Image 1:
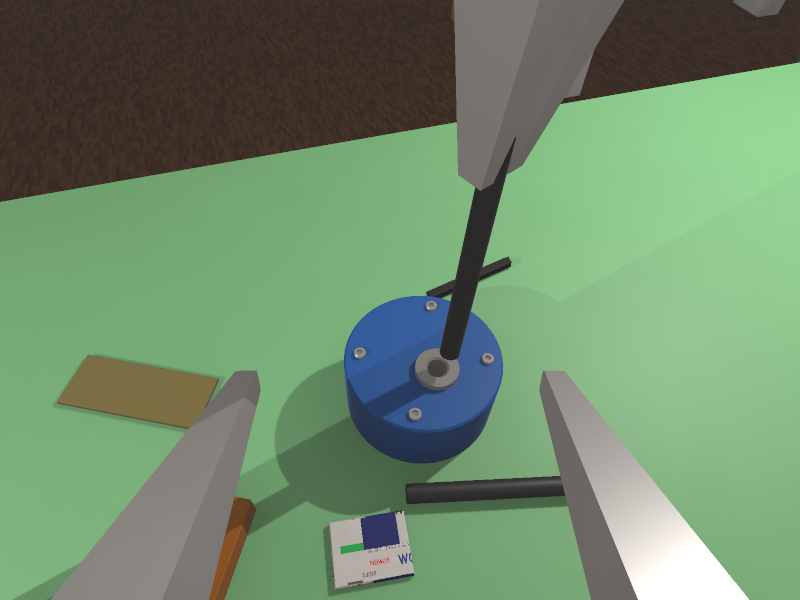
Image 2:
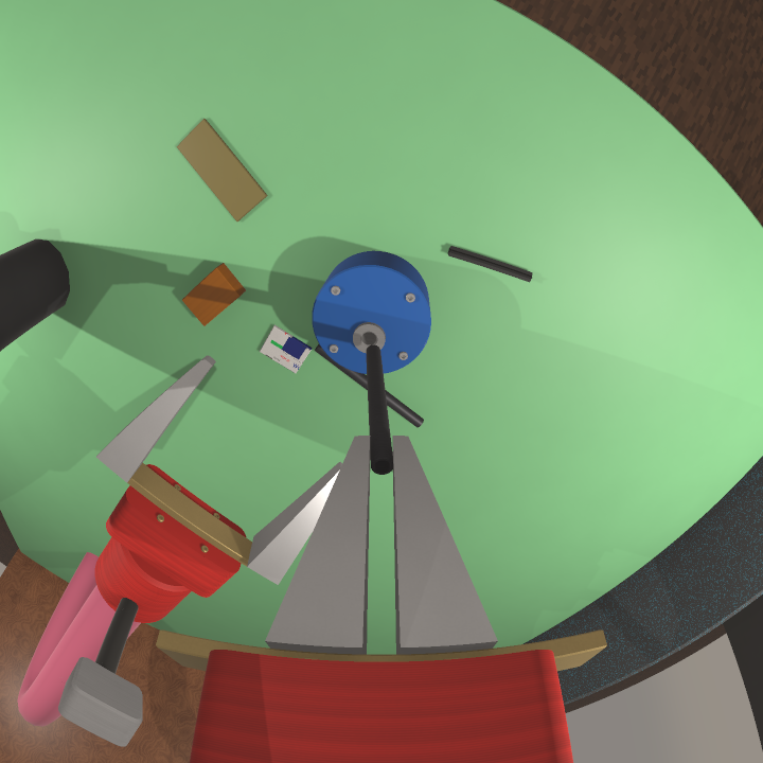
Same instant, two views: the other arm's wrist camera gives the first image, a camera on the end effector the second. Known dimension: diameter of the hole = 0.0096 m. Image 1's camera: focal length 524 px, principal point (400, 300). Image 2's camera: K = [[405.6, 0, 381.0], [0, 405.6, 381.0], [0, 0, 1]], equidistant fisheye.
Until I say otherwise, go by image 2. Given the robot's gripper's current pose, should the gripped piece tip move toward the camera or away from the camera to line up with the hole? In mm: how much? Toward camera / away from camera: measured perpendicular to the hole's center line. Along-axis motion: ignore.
Toward, 1.8 mm

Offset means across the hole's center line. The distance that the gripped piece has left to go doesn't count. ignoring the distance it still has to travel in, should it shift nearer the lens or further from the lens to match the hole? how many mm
nearer the lens, 1.8 mm

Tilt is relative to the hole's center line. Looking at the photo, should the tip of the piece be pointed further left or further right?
It should be pointed further right.

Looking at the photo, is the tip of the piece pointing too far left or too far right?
It's pointing too far left.

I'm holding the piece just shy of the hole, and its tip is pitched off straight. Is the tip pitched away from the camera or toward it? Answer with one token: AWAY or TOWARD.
AWAY

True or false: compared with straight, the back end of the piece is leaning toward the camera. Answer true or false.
true

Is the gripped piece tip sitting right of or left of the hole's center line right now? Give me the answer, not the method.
Right

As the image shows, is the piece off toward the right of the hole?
Yes
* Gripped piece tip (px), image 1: (449, 352)
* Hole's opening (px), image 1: (437, 367)
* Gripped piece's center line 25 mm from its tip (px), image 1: (458, 315)
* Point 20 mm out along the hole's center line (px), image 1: (441, 344)
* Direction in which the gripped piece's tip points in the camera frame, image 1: [-0.08, 0.70, 0.71]
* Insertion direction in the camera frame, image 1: [-0.03, 0.62, 0.79]
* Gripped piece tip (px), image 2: (373, 351)
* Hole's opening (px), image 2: (368, 339)
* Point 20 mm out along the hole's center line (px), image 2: (365, 353)
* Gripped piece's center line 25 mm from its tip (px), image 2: (374, 370)
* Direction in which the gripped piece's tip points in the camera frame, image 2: [-0.05, -0.49, 0.87]
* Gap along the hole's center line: 11.9 mm
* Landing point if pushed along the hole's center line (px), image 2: (374, 343)
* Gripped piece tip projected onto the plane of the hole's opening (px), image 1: (446, 365)

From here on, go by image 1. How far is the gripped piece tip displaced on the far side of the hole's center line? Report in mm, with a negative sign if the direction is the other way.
1.8

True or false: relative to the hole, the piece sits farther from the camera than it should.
True

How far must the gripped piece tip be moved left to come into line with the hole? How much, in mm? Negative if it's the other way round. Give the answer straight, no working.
4.4
